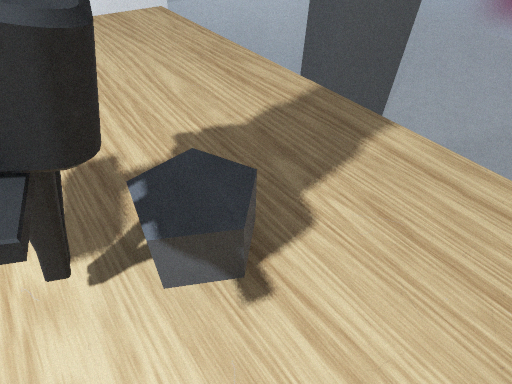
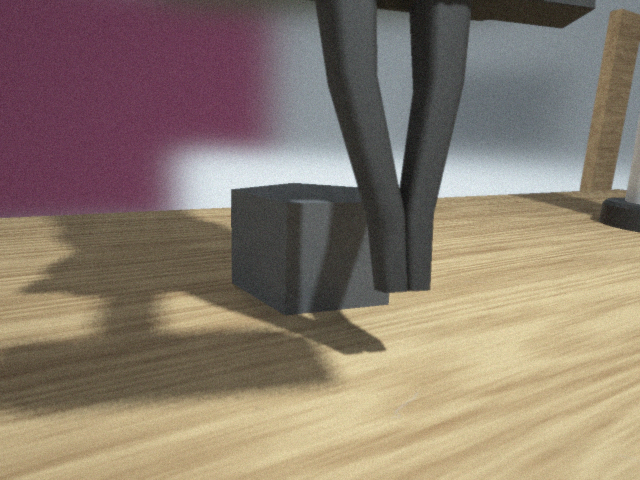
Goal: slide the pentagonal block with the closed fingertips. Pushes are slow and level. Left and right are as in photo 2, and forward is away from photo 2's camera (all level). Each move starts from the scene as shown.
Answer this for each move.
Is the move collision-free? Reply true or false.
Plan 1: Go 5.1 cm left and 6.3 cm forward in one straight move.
false
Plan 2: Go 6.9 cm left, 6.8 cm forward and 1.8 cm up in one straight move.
false
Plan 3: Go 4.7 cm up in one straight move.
true
